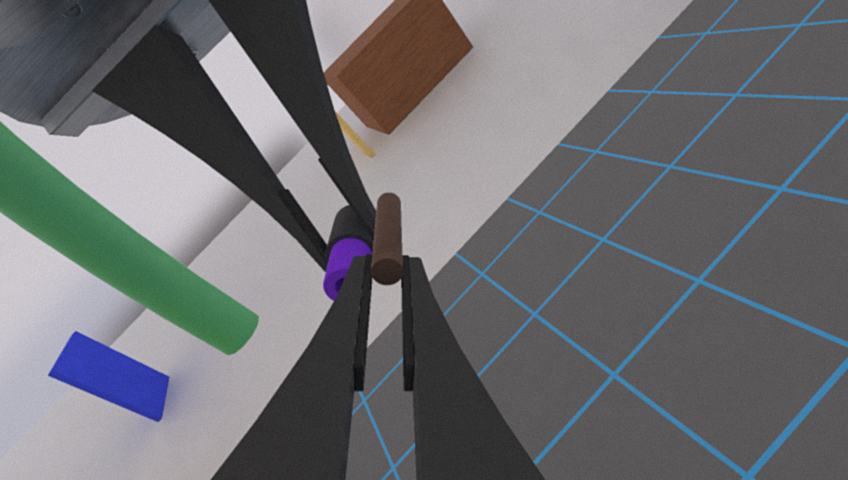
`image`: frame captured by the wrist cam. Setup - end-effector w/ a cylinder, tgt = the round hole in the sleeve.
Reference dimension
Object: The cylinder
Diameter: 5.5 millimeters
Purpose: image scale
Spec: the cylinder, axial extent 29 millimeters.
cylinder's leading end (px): [389, 203]
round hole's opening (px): [346, 287]
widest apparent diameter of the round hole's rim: 23 px
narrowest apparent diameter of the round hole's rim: 19 px
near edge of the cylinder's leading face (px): [390, 192]
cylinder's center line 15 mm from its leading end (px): [388, 233]
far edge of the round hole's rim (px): [345, 296]
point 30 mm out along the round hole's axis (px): [330, 376]
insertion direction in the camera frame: [-0.06, -0.48, 0.88]
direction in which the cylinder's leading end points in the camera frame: [-0.06, -0.48, 0.88]

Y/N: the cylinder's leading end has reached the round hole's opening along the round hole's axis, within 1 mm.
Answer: yes
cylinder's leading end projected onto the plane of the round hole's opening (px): [389, 203]

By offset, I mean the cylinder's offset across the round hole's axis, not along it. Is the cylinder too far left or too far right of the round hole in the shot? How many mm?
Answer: Right, 7.9 mm

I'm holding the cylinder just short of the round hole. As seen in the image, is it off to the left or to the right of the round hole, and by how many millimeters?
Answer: To the right, 7.9 mm

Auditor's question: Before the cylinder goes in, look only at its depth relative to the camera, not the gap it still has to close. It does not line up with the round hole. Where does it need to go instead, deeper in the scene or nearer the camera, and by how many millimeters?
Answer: Deeper in the scene, 24.5 mm

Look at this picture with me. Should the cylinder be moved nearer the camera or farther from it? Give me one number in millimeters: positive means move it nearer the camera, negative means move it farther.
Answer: -24.5 mm
